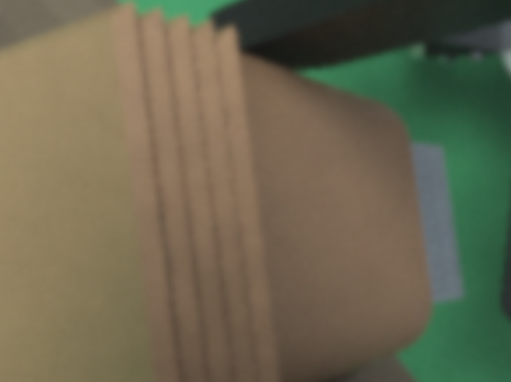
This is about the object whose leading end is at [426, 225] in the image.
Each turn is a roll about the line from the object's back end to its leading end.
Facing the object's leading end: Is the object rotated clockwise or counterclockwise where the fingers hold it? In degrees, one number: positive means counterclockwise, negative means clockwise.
-7
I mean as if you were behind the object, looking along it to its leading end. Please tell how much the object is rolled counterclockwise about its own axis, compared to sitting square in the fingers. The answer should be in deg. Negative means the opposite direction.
7
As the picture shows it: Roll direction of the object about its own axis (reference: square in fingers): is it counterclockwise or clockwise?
counterclockwise
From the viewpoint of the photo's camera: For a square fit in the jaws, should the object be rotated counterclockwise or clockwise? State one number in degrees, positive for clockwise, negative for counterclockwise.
7
